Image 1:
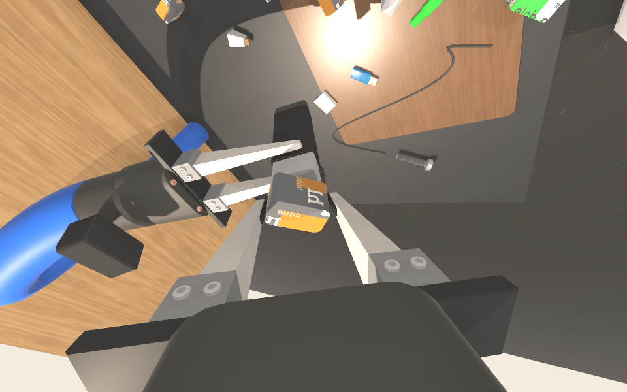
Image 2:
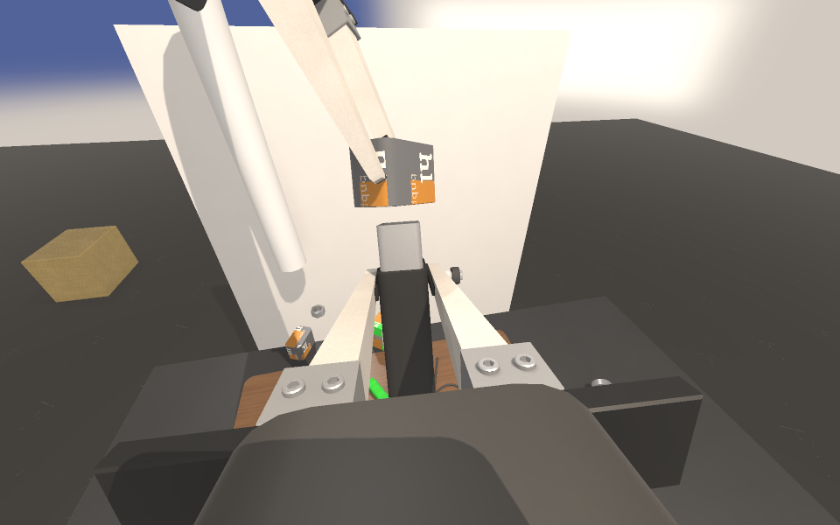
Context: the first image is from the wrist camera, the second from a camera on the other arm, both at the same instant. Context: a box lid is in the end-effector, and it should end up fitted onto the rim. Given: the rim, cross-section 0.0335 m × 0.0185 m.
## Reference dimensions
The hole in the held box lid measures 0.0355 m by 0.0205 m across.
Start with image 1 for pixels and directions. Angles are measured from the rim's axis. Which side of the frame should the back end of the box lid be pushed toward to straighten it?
Right
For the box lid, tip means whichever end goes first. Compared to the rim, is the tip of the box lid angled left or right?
Right.
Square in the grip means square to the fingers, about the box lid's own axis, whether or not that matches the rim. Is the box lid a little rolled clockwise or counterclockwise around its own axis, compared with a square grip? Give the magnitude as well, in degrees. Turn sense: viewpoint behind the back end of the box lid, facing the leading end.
Clockwise, 21 deg
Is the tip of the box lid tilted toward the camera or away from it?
toward
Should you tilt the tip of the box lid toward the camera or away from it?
away
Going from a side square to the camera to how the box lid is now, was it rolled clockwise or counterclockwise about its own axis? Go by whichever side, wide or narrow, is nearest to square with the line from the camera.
Clockwise
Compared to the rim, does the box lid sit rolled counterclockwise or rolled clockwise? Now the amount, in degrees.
Clockwise, 35 deg
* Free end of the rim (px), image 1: (297, 182)
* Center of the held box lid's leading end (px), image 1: (297, 189)
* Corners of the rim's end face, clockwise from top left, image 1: (270, 178), (315, 166), (322, 185), (280, 196)
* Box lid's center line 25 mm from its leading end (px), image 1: (297, 216)
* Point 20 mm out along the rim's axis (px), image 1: (298, 201)
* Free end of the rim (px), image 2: (399, 223)
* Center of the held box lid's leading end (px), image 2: (397, 204)
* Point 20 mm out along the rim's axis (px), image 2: (395, 179)
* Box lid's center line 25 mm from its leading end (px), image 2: (393, 147)
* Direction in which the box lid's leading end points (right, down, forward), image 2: [0.04, 0.98, 0.21]
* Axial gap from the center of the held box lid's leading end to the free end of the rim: 8.4 mm
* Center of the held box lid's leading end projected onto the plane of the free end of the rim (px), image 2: (398, 223)
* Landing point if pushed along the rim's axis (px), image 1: (297, 181)
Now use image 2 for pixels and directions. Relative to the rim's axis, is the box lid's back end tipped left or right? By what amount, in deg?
Right, 1 deg
